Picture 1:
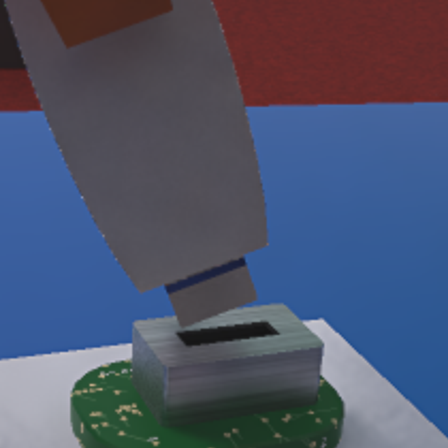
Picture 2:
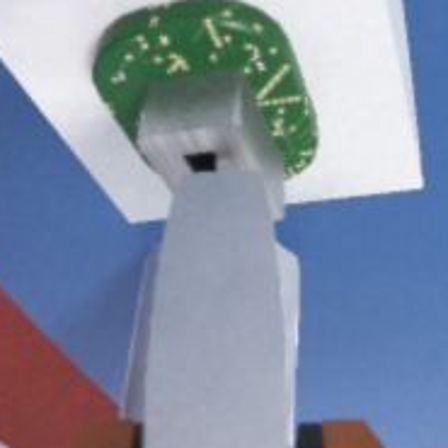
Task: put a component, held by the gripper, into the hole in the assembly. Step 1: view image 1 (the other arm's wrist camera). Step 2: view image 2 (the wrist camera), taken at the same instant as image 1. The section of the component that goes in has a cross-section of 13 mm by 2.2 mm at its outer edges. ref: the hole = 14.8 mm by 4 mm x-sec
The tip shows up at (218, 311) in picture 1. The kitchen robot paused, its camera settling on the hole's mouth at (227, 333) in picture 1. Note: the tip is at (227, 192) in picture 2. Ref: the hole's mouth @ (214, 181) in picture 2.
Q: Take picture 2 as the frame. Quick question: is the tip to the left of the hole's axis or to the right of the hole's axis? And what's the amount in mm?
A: Right, 2 mm

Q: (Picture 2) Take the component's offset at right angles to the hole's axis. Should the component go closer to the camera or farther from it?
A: Farther

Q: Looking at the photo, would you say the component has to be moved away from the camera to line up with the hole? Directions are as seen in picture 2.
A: Yes

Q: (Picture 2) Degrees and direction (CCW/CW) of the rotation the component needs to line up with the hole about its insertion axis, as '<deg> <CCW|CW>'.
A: 12 CCW

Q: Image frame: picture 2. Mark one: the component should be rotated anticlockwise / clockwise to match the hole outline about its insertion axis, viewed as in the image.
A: anticlockwise

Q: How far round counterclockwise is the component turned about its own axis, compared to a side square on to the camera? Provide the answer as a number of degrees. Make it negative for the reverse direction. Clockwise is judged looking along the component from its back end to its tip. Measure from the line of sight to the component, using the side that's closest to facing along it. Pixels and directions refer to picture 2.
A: 5

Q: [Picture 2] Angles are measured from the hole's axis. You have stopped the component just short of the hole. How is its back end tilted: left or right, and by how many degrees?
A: Right, 2°

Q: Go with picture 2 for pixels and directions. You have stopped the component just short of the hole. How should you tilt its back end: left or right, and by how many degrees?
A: Left, 2°

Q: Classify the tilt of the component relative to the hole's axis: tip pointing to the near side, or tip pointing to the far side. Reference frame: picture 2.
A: Far side
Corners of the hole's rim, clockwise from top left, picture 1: (179, 333), (265, 322), (275, 333), (188, 344)
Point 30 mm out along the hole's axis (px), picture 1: (241, 149)
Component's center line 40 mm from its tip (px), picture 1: (131, 71)
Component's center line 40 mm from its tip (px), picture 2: (227, 396)
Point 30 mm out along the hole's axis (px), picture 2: (201, 364)
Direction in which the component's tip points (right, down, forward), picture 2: [0.00, -0.61, 0.79]
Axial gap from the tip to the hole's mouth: 3 mm
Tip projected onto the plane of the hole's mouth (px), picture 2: (228, 177)
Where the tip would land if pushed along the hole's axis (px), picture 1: (217, 327)

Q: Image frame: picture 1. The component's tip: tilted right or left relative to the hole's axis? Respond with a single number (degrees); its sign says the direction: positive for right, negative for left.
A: 22

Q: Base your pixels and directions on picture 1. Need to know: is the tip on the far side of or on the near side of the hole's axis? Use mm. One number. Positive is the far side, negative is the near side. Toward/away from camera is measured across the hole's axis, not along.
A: 2

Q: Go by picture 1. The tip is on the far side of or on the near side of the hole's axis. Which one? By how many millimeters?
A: Far side, 2 mm
